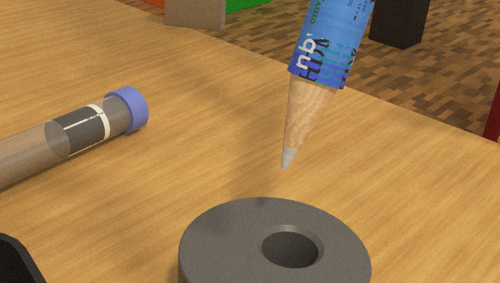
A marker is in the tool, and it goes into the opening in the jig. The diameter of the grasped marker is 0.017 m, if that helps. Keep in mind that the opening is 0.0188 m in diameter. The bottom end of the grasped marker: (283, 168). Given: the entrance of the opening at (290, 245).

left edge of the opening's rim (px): (262, 241)
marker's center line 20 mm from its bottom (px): (305, 105)
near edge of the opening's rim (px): (288, 264)
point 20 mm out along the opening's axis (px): (297, 194)
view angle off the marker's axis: 76 deg
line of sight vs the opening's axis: 51 deg
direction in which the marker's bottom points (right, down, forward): [-0.30, 0.92, 0.23]
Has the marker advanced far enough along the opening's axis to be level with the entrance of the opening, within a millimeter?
no
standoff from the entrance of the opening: 0.030 m
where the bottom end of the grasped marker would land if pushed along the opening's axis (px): (273, 248)
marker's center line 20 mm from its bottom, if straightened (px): (290, 108)
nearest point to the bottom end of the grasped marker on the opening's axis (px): (301, 166)
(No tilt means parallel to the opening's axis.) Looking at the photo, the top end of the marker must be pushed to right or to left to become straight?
left
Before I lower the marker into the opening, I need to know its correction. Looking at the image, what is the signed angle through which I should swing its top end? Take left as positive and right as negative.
12°
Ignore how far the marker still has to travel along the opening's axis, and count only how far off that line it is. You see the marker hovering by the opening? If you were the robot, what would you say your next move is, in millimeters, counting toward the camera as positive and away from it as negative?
-3 mm
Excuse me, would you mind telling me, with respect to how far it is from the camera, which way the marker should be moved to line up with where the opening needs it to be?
Farther from the camera
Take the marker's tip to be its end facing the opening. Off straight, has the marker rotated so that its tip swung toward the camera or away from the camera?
Toward the camera
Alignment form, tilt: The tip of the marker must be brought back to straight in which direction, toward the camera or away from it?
The tip must be brought back 17° away from the camera.
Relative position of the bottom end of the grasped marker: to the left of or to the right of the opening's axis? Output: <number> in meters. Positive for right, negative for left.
-0.005
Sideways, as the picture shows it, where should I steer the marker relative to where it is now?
Further right
